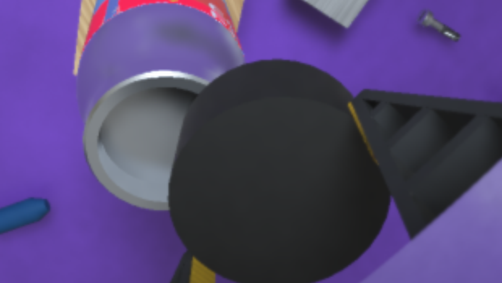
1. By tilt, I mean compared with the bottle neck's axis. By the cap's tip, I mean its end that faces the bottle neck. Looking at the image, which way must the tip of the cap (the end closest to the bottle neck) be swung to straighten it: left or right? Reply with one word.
left
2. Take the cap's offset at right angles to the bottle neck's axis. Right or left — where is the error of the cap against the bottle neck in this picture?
Right
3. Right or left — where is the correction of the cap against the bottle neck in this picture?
Left
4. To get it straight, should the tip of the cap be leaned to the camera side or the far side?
Lean it 8° to the camera side.
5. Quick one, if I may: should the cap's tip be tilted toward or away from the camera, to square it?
Toward
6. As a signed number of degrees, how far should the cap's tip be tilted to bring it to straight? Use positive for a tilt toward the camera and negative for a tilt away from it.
+8°
